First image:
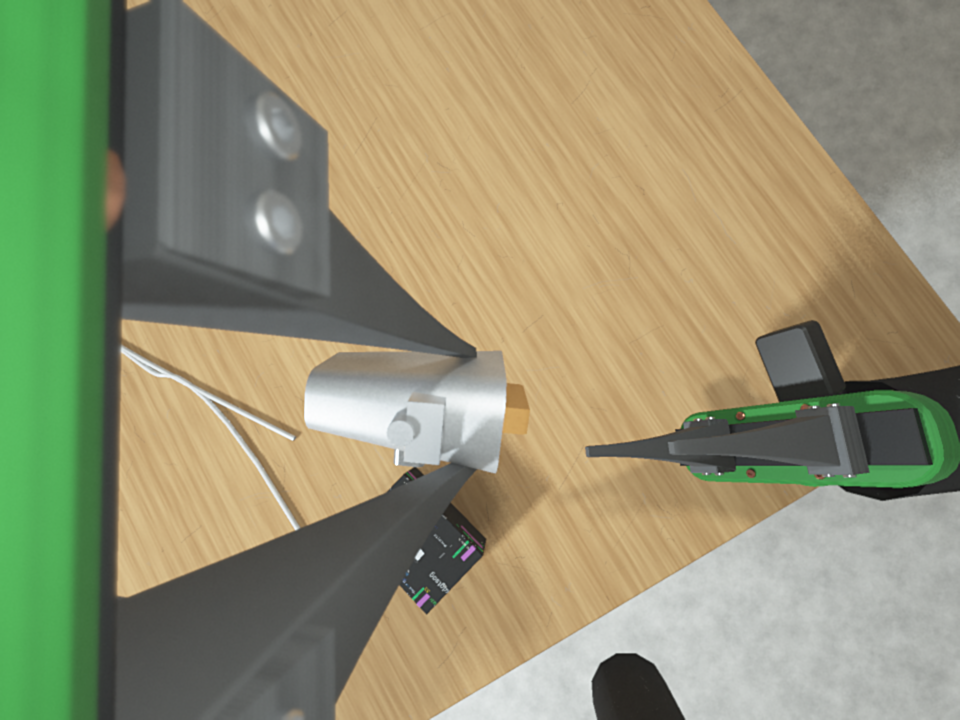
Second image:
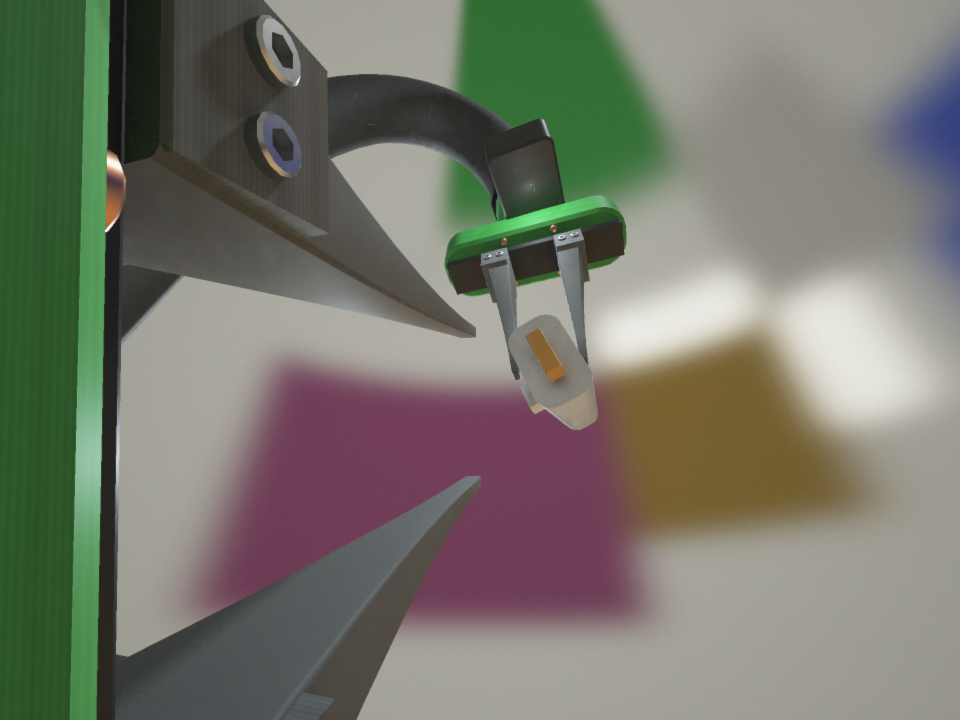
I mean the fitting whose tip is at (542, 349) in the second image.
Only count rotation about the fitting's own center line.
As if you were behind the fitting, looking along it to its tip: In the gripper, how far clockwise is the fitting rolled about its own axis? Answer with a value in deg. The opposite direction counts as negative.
16.9
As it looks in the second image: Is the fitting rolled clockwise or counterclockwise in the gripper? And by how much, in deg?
Counterclockwise, 16.9°
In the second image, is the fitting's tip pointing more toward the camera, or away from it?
Toward
